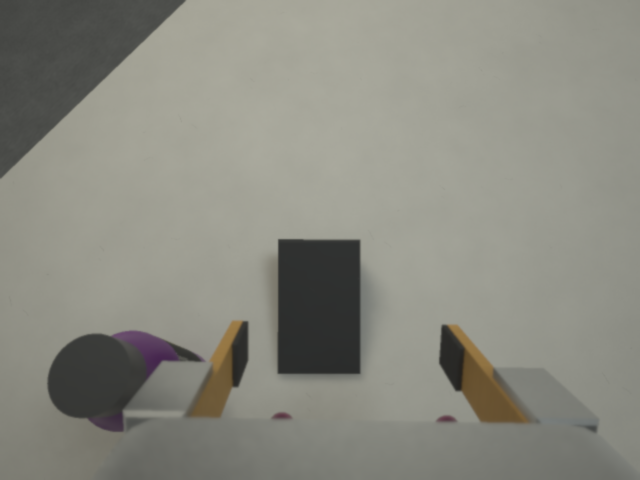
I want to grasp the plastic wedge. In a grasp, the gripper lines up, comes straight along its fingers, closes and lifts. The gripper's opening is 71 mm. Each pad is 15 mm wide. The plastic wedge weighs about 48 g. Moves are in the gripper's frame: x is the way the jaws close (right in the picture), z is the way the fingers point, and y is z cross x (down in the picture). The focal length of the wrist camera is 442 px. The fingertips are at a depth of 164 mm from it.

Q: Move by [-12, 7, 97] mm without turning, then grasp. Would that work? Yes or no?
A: Yes
